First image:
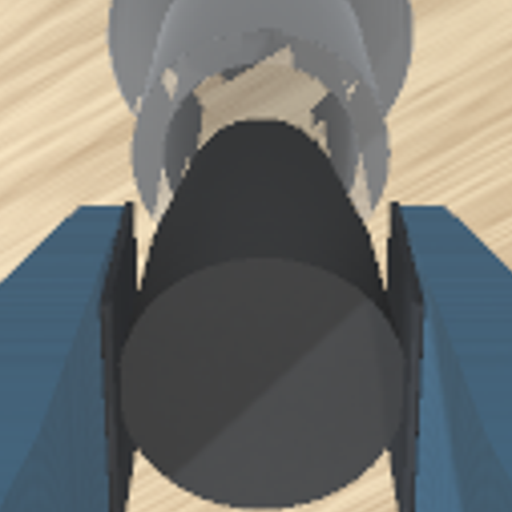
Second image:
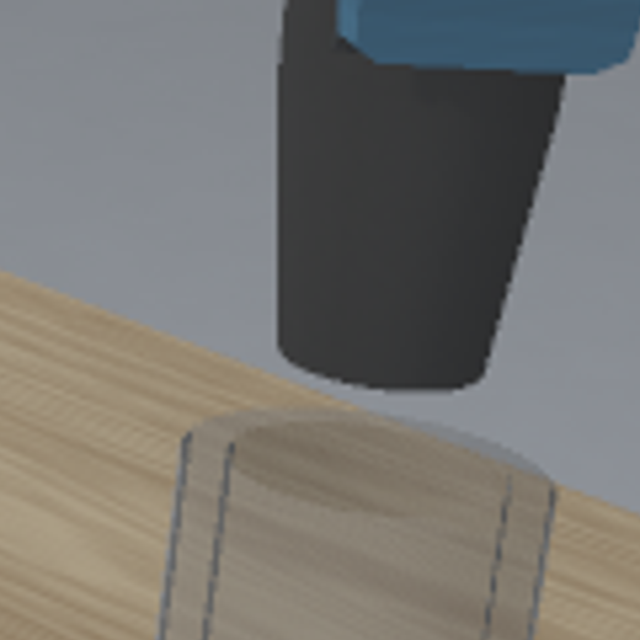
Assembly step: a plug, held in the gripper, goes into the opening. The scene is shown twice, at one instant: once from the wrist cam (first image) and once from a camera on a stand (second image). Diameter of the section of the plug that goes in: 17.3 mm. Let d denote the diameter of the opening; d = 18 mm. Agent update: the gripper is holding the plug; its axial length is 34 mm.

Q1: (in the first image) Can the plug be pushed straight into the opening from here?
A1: Yes. It's lined up and straight, so slide it straight in.
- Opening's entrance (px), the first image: [260, 157]
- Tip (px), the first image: [261, 188]
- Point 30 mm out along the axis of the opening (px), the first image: [261, 302]
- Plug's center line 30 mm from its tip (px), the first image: [262, 355]
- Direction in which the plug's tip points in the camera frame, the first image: [0.00, -0.38, 0.92]
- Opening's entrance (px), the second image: [368, 468]
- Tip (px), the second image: [381, 359]
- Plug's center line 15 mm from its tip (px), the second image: [414, 124]
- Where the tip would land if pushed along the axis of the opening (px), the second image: [365, 468]
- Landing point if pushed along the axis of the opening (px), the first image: [260, 160]
